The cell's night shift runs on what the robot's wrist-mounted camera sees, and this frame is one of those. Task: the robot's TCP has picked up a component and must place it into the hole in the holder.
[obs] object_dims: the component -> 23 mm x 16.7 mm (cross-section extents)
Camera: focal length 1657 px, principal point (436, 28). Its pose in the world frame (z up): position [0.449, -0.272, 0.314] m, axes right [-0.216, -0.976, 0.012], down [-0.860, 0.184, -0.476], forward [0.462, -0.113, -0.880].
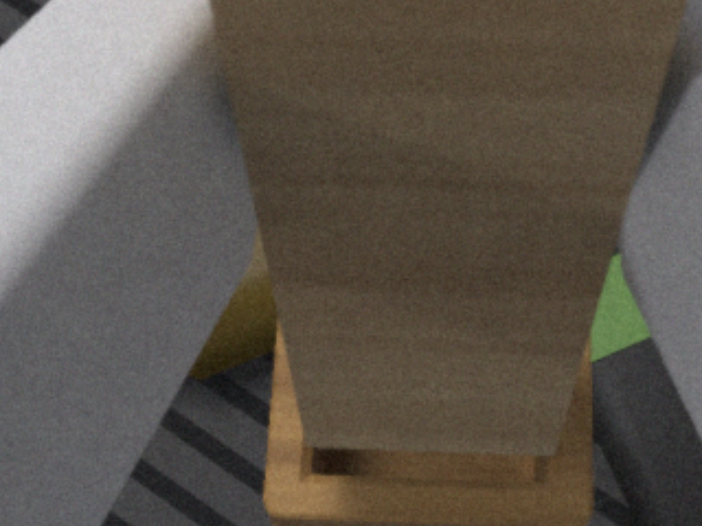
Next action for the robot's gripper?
It's lined up and straight, so push it straight in.

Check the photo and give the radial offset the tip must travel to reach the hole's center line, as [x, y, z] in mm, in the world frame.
[0.0, 0.0, 0.0]

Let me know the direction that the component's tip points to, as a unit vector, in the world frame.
[-0.01, 0.00, -1.00]

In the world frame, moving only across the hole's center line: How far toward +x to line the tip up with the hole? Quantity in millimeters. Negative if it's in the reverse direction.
0.0
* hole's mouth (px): (432, 391)
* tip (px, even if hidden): (433, 367)
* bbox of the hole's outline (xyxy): [310, 305, 548, 480]
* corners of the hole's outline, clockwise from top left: (321, 305), (548, 313), (548, 480), (310, 472)
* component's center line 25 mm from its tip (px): (436, 276)
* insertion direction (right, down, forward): [-0.01, 0.48, 0.88]
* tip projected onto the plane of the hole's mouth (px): (432, 391)
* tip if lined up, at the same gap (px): (433, 367)
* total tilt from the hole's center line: 0.4°
